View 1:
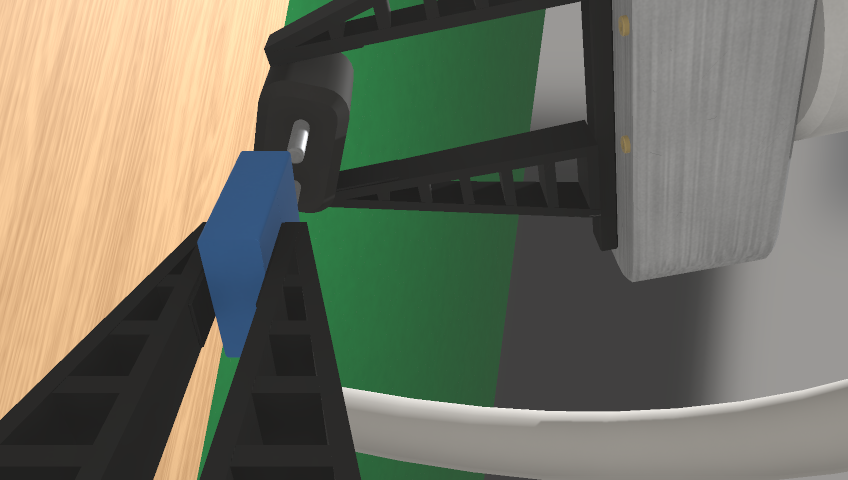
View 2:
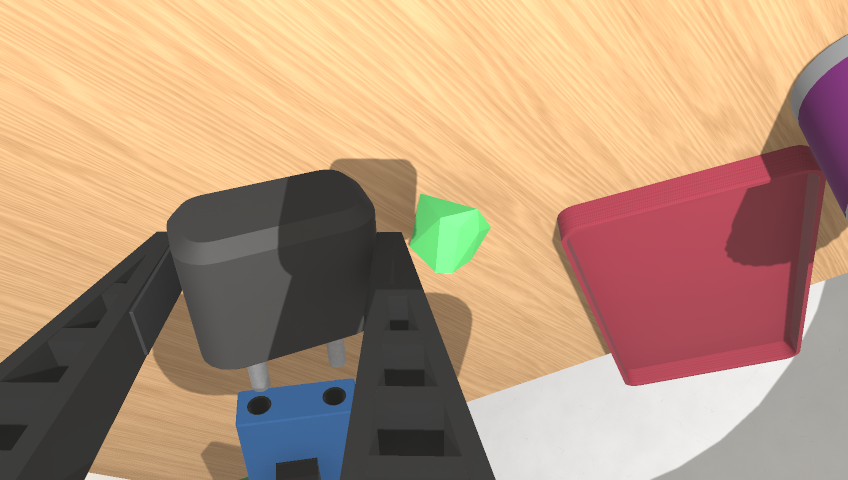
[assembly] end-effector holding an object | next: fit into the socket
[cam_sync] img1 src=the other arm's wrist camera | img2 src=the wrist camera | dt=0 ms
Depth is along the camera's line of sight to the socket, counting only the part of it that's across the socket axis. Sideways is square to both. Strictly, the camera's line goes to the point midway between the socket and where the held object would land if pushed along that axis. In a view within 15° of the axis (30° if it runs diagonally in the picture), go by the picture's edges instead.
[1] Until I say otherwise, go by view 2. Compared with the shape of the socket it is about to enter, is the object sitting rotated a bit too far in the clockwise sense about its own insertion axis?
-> No

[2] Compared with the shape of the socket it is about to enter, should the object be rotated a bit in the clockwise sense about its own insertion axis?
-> Yes

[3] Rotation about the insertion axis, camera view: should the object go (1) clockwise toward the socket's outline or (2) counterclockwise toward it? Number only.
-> 1

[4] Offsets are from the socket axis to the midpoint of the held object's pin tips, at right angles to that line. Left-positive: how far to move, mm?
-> 1.8 mm

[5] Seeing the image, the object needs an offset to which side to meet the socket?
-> The left

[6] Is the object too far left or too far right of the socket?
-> right

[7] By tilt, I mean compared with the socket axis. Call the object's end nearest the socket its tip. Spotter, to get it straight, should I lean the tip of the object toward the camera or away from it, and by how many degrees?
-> Away from the camera, 3°

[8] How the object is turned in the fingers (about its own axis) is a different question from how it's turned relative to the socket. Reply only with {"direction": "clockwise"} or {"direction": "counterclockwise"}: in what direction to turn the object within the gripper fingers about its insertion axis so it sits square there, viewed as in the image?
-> {"direction": "clockwise"}

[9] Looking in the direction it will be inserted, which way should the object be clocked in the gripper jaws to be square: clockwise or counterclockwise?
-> Clockwise

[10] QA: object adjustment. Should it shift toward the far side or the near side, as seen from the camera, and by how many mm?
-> Far side, 1.8 mm

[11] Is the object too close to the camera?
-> Yes.
